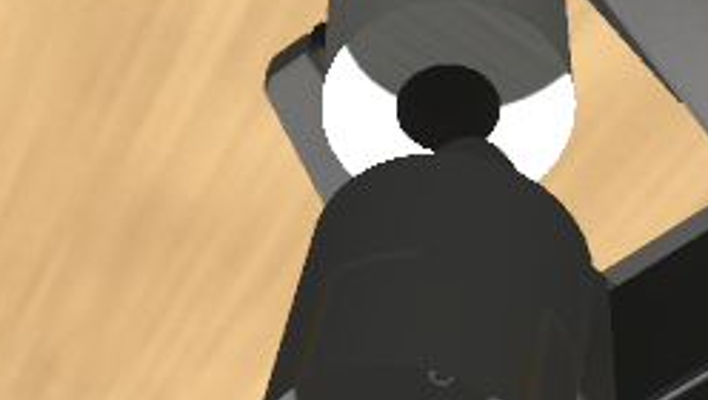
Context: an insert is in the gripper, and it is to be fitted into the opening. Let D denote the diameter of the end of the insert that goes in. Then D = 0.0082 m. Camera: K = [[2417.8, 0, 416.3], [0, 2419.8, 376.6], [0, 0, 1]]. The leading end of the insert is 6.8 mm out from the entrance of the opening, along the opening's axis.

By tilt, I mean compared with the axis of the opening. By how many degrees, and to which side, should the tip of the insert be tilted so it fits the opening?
8° to the left
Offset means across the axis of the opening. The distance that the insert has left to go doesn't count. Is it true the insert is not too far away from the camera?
No
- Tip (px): [473, 169]
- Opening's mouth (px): [448, 109]
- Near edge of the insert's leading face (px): [473, 137]
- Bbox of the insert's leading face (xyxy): [435, 137, 512, 200]
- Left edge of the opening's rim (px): [395, 110]
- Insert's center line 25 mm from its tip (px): [428, 370]
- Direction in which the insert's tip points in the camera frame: [0.15, -0.64, 0.75]
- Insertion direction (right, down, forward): [0.00, -0.65, 0.76]
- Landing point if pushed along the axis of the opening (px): [472, 120]
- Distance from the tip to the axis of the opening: 2.3 mm
